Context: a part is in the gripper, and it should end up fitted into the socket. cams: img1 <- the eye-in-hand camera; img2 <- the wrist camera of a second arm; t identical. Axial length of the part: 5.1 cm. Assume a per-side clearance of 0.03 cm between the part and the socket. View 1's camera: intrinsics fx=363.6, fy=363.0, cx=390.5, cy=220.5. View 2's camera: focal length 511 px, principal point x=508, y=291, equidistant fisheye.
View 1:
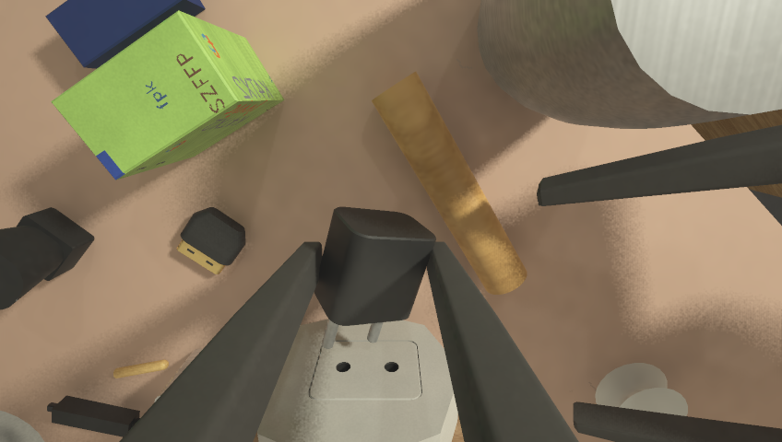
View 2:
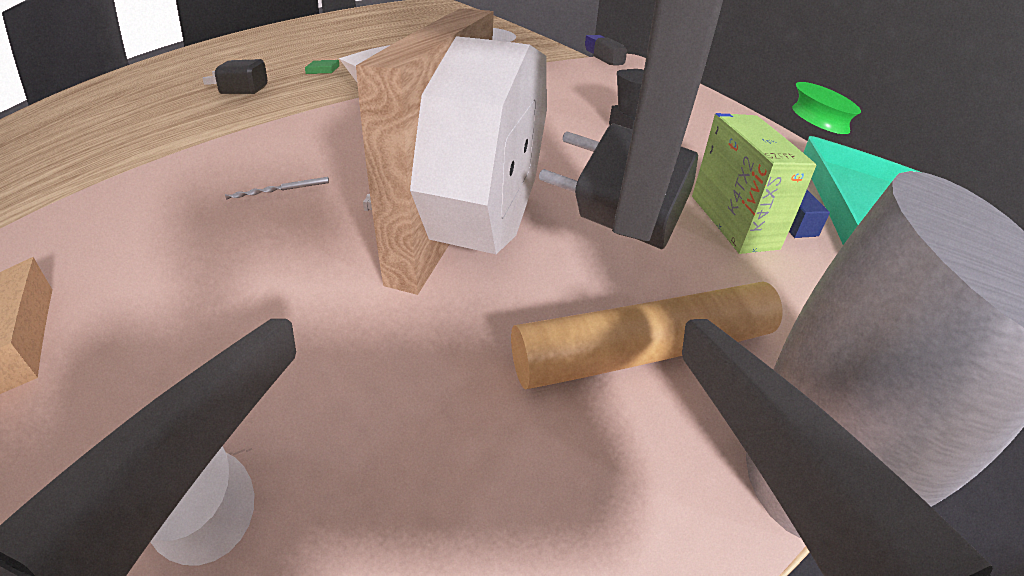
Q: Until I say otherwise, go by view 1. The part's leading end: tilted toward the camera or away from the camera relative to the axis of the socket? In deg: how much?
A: 2° away

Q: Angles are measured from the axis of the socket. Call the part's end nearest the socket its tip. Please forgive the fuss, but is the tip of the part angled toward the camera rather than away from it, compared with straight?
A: No

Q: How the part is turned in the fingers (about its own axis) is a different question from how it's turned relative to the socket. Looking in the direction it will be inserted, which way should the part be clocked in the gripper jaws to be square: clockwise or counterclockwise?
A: Clockwise

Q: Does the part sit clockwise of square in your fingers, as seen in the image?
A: No

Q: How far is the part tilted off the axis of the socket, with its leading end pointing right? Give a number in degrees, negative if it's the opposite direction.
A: -16

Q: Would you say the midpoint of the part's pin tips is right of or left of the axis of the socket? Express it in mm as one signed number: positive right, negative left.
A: -6.3

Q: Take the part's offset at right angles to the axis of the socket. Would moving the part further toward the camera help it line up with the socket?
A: Yes

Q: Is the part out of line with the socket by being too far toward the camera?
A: No

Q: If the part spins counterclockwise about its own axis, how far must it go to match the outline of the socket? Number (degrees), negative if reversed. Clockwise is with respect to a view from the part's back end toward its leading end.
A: -29

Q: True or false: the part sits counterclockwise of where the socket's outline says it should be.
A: True.
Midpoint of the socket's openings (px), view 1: x=367, y=366
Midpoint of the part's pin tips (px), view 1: x=350, y=342
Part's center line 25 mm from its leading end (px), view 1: x=366, y=287
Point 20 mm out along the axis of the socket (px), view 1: x=366, y=323
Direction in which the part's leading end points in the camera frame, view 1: [-0.27, 0.91, 0.31]
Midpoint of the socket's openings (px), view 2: x=519, y=156
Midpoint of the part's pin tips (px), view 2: x=553, y=154
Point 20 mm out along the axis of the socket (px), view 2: x=572, y=166
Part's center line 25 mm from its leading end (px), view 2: x=614, y=176
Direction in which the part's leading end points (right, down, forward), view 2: [-0.84, -0.40, 0.37]
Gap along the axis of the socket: 11.3 mm
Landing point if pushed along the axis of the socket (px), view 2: x=523, y=149
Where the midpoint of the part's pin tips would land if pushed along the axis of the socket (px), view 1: x=351, y=366
